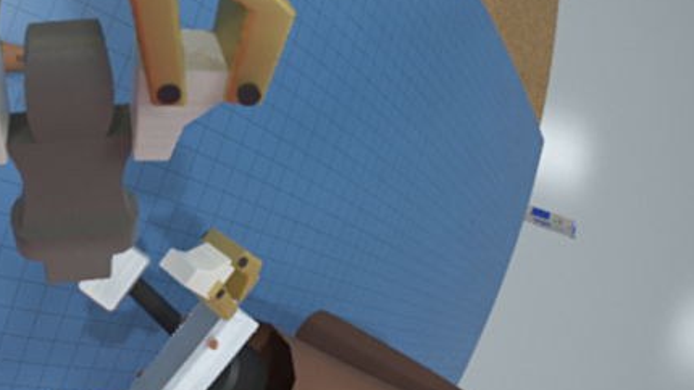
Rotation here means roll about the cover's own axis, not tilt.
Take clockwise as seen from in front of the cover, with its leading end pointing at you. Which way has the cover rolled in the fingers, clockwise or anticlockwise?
Clockwise
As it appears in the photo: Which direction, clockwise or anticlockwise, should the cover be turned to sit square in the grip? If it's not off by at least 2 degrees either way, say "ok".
Clockwise
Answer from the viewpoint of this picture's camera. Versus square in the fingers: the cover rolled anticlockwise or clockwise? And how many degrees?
Anticlockwise, 5 degrees
